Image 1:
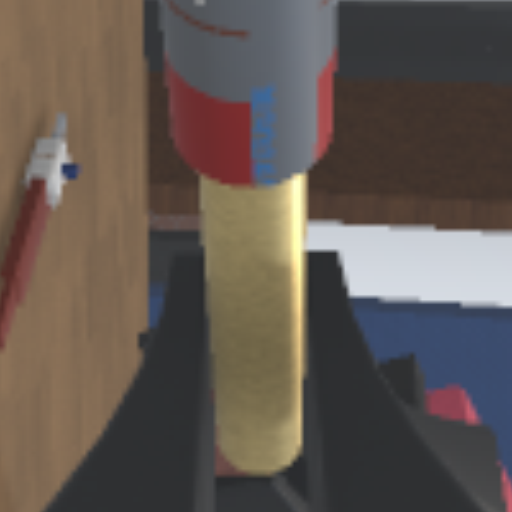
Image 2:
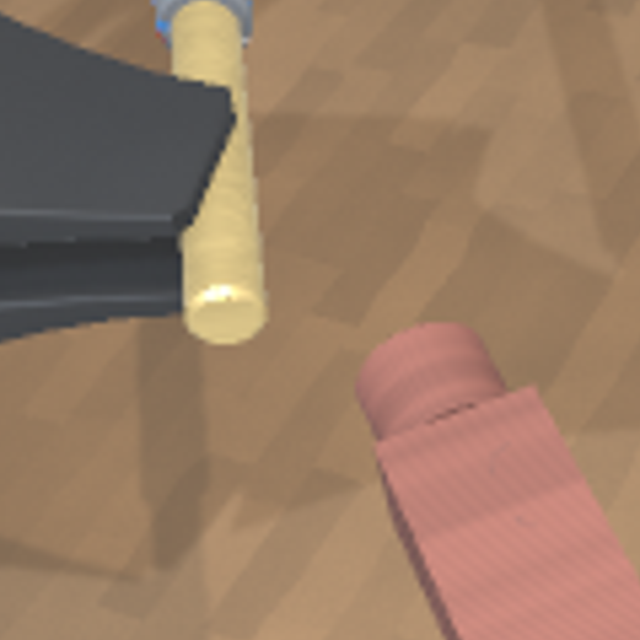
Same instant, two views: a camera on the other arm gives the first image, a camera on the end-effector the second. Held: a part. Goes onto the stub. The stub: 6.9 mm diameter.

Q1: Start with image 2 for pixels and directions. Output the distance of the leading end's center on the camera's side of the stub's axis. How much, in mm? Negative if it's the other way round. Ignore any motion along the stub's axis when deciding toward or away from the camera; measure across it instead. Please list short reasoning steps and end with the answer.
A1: Image 2: leading end at (419, 369), stub at (226, 321)
Image 1: leading end at (230, 316), stub at (259, 437)
Let g be the gap along the axis, d the offset away from image 2's camera, and s the offset to the right in image 2
s ≈ 15.6 mm
In image 2 it looks 5.0 mm out along the axis: 0.71 g + 0.71 d - 0.05 s = 5.0
In image 1 it looks -2.4 mm across the axis (right is positive): -1.0 d - 0.07 s = -2.4
Solving: g = 6.8 mm, d = 1.3 mm
Answer: -1.3
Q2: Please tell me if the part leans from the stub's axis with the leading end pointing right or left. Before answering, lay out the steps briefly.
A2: Leading end at (419, 369)
20 mm back along its center line: (509, 552)
If it were straight, that would be at (452, 560)
The difference has a component of 58.1 px right
At about 13.07 px/mm, that's 58.1 / 13.07 = 4.4 mm
Its back end leans asin(4.4 / 20) = 13° that way, so its leading end points left
Answer: Left
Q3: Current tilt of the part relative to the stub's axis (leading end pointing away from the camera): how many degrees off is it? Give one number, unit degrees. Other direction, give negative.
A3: -2
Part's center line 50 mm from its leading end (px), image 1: (222, 445)
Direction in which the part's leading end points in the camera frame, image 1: [-0.07, -0.45, -0.89]
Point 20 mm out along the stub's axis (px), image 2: (239, 504)
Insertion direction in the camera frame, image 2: [-0.15, -0.76, 0.64]
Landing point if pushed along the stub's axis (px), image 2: (409, 311)
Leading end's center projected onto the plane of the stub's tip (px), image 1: (228, 276)
